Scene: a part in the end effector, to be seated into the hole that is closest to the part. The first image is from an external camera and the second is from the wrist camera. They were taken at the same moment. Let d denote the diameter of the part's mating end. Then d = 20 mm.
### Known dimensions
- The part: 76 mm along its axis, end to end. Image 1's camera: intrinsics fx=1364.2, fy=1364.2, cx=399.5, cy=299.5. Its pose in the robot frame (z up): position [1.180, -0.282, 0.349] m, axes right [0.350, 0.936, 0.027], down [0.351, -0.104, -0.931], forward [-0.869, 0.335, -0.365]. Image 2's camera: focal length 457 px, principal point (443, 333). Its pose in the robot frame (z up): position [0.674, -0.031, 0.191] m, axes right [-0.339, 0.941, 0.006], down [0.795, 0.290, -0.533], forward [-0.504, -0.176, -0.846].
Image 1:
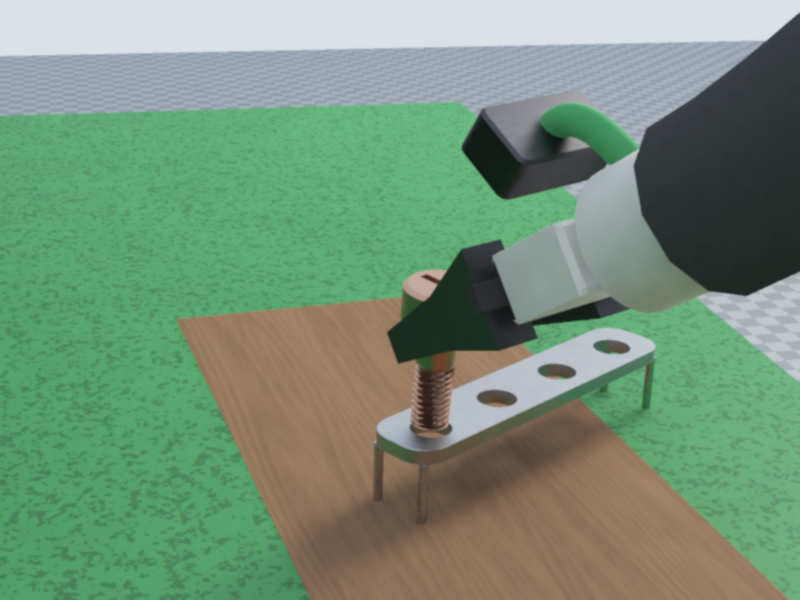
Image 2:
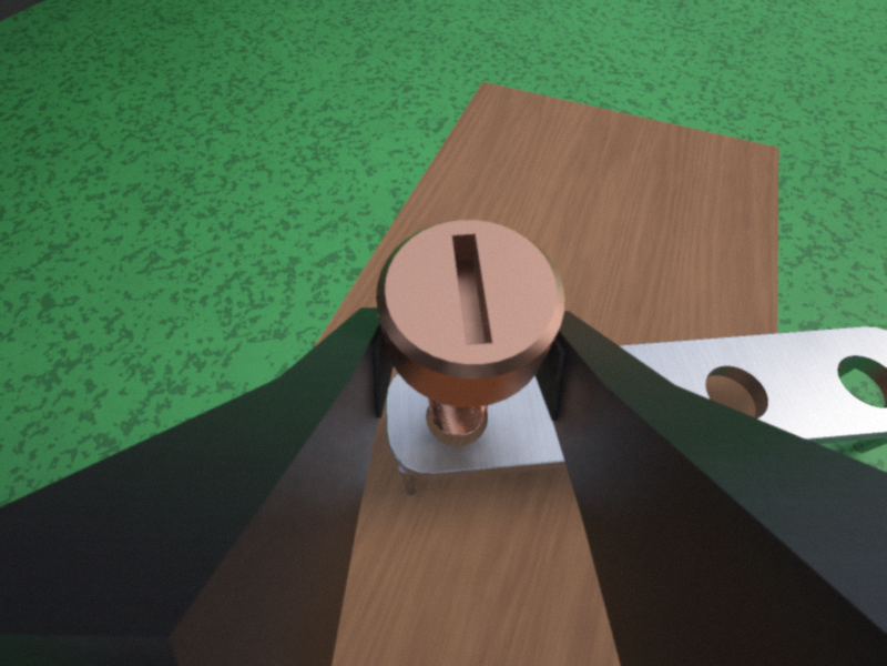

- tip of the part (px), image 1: (429, 422)
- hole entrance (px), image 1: (431, 427)
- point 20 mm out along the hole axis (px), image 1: (432, 391)
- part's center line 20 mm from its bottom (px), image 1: (432, 387)
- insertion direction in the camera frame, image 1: [-0.03, 0.93, 0.36]
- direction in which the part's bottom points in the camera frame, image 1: [-0.08, 0.91, 0.42]
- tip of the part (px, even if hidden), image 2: (457, 409)
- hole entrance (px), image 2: (457, 415)
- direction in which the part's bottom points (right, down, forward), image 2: [-0.01, 0.47, 0.88]
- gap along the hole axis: 2.1 mm
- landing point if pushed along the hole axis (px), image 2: (457, 411)
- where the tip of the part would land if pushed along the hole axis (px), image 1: (429, 426)
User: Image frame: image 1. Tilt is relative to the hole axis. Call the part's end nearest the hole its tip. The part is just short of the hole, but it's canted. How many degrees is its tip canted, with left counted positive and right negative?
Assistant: +3°
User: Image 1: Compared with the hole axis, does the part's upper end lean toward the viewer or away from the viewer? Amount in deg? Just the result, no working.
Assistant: 3° toward
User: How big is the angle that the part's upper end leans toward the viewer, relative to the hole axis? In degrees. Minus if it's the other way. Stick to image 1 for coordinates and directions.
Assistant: 3
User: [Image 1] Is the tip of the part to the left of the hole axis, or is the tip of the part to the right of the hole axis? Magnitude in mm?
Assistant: 1.0 mm left
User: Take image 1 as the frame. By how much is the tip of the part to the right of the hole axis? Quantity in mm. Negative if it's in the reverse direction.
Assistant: -1.0
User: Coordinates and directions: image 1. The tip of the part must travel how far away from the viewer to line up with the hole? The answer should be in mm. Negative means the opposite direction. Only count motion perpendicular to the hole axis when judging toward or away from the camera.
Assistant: -1.3
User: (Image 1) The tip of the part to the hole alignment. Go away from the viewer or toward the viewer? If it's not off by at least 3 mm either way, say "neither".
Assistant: neither
